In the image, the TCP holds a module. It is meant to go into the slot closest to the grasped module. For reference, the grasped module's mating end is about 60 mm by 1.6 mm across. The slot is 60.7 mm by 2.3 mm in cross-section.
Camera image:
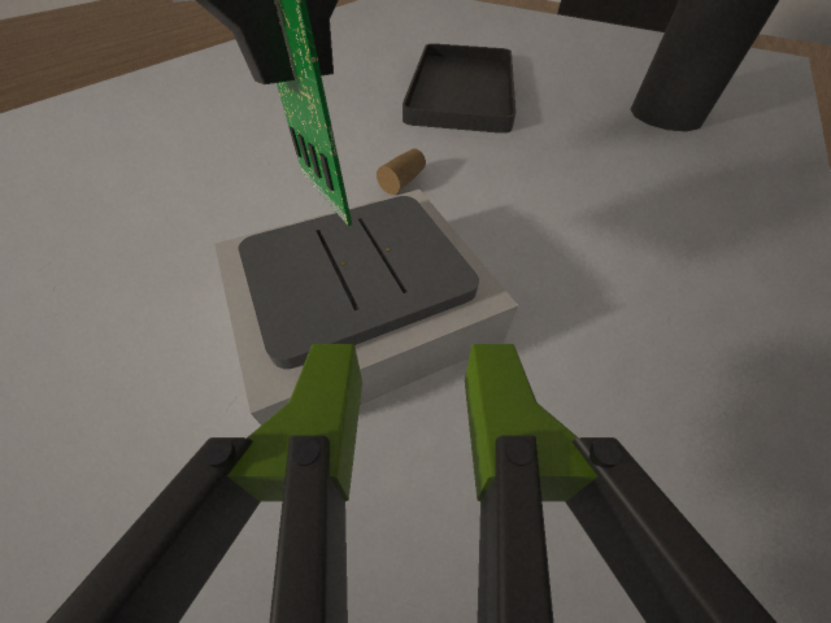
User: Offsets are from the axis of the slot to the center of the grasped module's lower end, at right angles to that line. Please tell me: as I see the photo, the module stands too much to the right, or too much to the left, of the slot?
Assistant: Too much to the right
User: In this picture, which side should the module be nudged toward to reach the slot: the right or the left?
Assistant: It should be nudged toward the left.
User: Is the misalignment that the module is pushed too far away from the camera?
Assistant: No
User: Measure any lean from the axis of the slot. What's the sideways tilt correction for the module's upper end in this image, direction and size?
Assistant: Right, 2°
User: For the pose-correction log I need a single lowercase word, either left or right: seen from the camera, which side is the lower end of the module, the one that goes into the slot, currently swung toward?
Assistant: right
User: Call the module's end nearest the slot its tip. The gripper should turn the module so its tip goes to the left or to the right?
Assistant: So the tip goes to the left.
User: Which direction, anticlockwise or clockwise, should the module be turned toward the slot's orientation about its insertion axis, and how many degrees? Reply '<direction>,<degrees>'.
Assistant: clockwise,3
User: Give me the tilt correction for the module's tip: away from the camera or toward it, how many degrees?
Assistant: Away from the camera, 11°
